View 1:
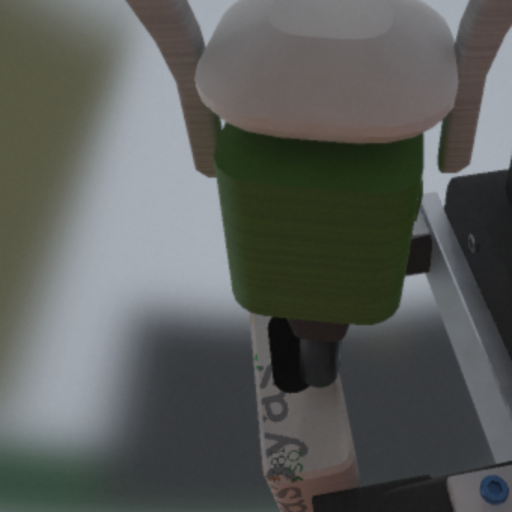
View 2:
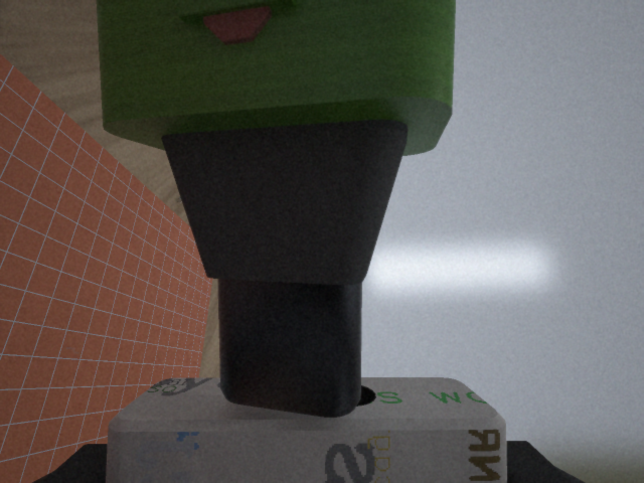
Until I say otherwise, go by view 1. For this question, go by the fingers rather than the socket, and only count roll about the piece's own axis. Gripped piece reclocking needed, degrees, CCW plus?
+6°

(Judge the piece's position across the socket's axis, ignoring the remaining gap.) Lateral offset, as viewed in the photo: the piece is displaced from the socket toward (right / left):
Right

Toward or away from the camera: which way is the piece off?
Toward the camera

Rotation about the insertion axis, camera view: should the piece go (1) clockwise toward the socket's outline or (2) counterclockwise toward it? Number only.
2

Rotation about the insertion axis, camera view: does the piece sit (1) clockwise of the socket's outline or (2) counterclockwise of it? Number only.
1

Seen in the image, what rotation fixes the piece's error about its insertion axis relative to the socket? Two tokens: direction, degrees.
anticlockwise 15

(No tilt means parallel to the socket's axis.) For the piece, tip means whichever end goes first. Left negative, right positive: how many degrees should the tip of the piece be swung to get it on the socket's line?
8°

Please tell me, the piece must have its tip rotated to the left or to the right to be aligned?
To the right.

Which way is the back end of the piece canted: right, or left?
It's canted right.
